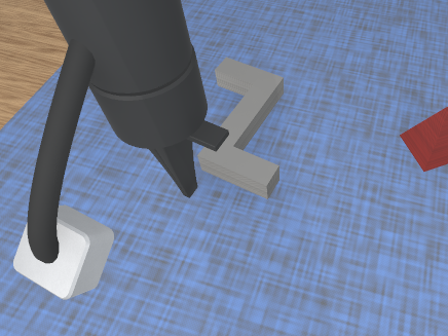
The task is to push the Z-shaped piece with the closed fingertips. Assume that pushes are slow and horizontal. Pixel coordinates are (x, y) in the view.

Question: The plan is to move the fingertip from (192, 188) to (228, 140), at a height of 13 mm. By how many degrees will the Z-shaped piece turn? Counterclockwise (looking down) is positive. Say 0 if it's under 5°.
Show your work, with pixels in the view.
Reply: In the view, it goes mostly up.
The center of mass is at (244, 121).
The push's line passes through the center of mass.
Pushing up, through the center of mass, slides it with almost no turn.
Answer: 0
